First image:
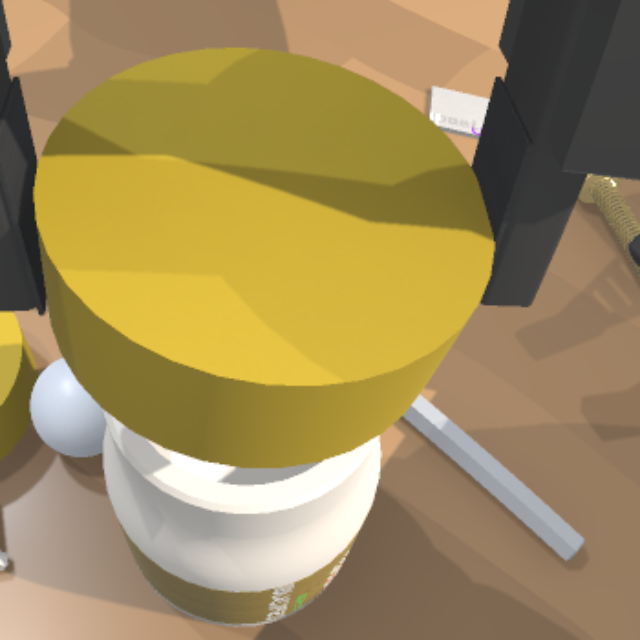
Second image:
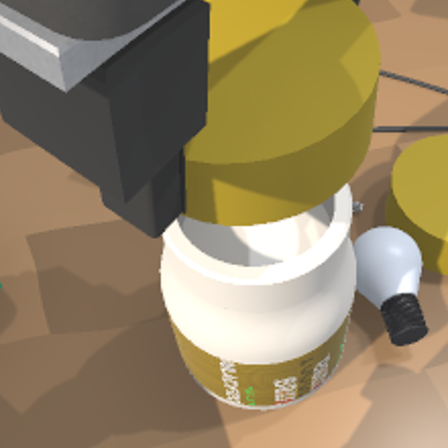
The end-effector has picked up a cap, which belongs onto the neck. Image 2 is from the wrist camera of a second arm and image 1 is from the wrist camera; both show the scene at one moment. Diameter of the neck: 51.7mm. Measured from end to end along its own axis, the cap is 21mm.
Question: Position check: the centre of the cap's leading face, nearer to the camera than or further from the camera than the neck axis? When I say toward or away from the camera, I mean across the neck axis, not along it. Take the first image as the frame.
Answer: Nearer

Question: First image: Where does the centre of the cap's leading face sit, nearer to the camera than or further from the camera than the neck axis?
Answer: Nearer

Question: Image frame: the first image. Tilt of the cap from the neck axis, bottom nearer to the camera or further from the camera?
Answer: Nearer

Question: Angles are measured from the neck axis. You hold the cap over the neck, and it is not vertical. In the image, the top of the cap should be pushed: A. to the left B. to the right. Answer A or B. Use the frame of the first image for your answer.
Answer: A

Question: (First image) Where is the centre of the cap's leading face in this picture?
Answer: (249,286)

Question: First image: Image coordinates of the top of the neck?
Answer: (245,373)

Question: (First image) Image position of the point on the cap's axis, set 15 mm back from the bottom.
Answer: (264,217)

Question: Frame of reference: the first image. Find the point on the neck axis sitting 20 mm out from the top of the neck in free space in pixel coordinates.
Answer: (247,310)

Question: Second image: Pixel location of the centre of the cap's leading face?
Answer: (246,118)

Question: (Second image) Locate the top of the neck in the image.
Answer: (254,198)

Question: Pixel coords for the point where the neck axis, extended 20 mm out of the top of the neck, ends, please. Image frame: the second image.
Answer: (252,145)

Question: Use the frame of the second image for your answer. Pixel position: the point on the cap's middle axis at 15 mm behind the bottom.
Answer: (240,72)

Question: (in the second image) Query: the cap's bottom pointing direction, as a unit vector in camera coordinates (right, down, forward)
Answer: [0.02, 0.54, 0.84]

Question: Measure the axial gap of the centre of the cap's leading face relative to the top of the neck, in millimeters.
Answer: 28

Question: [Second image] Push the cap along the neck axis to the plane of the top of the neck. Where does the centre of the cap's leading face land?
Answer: (250,196)

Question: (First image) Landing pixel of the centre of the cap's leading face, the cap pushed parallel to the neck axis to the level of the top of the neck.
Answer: (245,380)

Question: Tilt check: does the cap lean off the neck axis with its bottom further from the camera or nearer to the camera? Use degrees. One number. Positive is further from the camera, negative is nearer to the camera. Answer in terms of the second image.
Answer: 6
